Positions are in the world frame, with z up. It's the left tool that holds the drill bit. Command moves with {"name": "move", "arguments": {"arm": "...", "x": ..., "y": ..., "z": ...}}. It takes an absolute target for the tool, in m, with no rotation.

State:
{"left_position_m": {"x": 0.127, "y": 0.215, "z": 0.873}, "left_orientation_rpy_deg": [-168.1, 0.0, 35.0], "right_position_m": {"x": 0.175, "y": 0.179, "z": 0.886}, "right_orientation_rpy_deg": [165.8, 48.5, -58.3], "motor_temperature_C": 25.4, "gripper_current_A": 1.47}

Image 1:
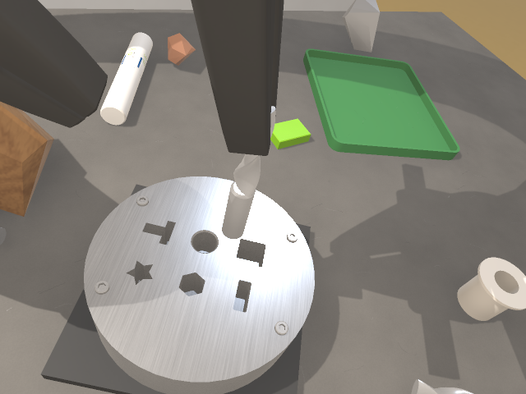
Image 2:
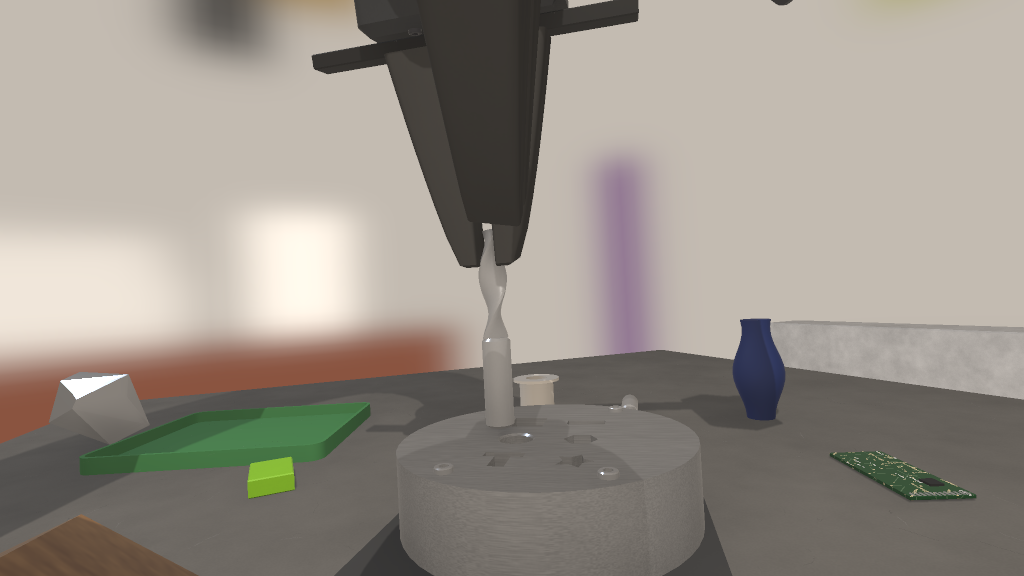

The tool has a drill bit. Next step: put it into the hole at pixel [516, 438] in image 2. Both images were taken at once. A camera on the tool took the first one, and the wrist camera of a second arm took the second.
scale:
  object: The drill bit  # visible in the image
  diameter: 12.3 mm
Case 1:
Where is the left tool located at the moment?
{"x": 0.127, "y": 0.215, "z": 0.873}
